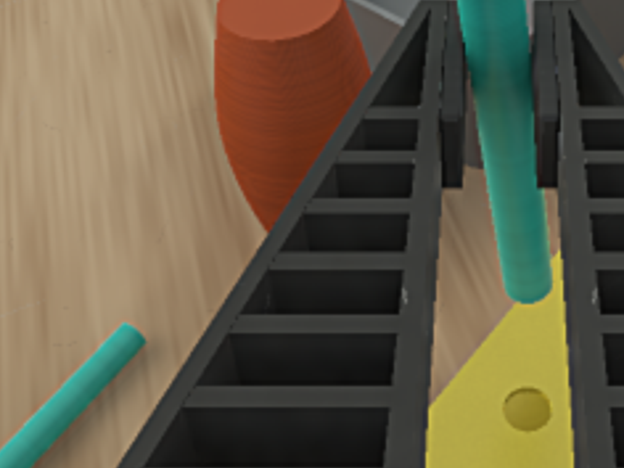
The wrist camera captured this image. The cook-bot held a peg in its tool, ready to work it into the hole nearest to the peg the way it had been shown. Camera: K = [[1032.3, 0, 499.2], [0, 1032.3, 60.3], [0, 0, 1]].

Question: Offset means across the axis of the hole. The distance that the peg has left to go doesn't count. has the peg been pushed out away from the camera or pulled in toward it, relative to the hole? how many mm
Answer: pushed out away from the camera, 8.5 mm

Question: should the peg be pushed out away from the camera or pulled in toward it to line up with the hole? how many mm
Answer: pulled in toward the camera, 8.5 mm

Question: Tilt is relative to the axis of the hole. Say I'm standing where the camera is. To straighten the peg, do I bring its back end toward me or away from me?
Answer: Away

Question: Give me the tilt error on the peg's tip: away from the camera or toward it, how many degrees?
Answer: Away from the camera, 5.6°

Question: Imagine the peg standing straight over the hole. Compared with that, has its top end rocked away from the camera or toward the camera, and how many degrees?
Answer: Toward the camera, 5.6 degrees.

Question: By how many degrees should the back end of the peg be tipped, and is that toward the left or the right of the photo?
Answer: 4.8°, toward the right.

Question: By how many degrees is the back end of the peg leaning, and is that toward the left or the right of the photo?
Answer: 4.8°, toward the left.
